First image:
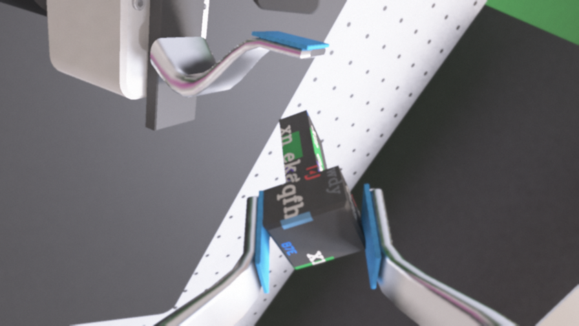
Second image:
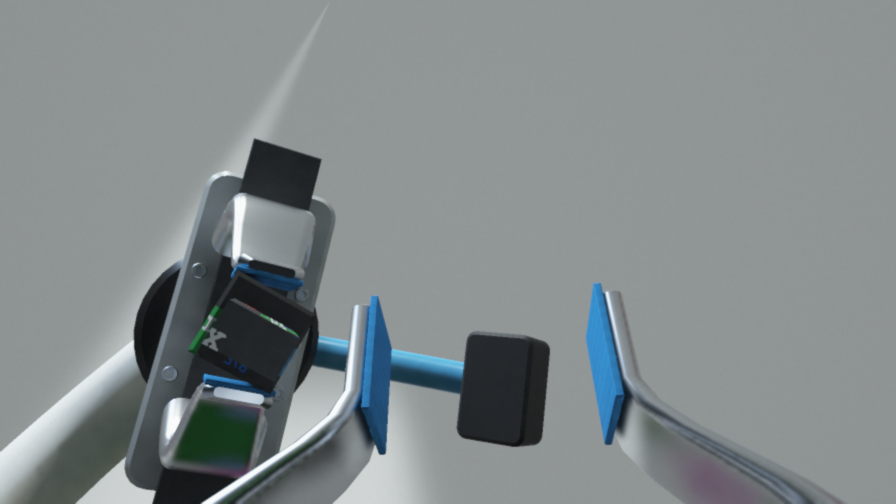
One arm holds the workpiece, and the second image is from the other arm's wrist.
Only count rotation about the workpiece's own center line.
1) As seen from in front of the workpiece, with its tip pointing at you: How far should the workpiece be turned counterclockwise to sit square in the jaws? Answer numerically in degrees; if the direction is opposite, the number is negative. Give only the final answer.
17
